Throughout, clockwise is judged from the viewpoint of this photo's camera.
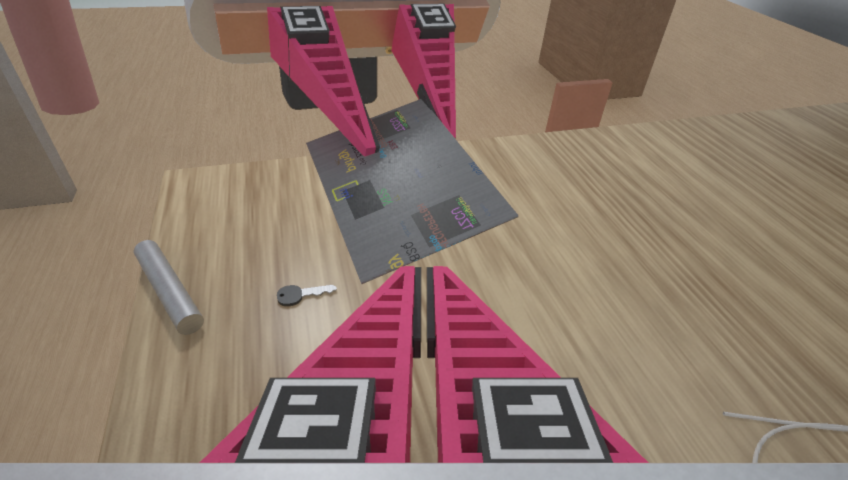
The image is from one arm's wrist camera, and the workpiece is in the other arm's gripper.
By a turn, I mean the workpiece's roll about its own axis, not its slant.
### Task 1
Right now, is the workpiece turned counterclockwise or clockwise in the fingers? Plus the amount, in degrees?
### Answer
Counterclockwise, 17 degrees
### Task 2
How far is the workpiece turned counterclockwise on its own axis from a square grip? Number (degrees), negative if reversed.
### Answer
+17
